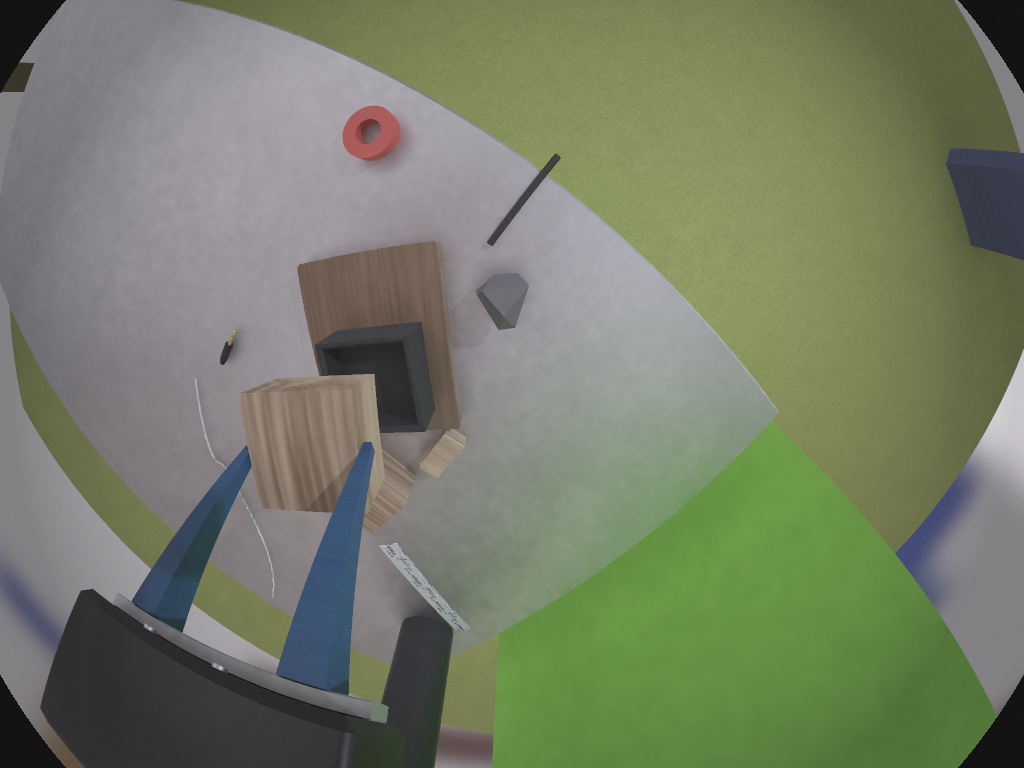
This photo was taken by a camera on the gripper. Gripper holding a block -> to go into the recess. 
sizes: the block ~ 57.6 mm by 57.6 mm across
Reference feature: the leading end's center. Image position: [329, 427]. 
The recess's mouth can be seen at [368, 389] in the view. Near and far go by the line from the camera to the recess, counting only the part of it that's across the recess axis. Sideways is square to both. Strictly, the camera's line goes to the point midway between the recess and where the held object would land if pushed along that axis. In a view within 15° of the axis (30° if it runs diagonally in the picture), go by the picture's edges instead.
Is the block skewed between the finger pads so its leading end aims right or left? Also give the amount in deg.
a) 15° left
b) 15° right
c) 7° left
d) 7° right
c

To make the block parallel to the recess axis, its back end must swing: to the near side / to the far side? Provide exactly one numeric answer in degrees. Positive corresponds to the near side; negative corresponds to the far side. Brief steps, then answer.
If it were straight, the block would be seen about 42° from end-on
It's seen about 27° from end-on
Its back end leans 42 - 27 = 15° to the near side, so its leading end points to the far side
=> -15

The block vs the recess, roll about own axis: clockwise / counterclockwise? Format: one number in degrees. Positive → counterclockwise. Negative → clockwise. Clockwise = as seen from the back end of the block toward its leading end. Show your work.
Across its leading end, its midline runs from [324, 375] to [337, 476]
Matched to the recess, that would run from [320, 376] to [340, 475]
So it's rolled about 4° clockwise
=> -4

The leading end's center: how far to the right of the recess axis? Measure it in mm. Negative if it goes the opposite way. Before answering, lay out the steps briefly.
Leading end at [329, 427], recess at [368, 389]
Gap along the axis ≈ 56.5 mm
Pushed straight in, it lands at [366, 386]
Its miss has a component of 3.6 px left
Scale that way ≈ 1.46 px/mm
Offset = 3.6 / 1.46 = 2.5 mm
=> -2.5

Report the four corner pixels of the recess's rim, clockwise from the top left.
[321, 350], [401, 342], [417, 426], [342, 428]

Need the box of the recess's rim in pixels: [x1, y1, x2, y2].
[321, 342, 417, 428]

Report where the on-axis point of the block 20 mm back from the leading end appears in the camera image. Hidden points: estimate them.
[316, 439]

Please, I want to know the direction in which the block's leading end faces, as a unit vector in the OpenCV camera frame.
[-0.13, -0.18, 0.98]

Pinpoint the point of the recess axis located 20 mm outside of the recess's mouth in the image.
[357, 402]

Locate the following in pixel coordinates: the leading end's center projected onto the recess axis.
[332, 431]

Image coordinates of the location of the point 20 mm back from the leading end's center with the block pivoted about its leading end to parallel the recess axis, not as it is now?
[313, 447]

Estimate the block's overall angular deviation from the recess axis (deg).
15
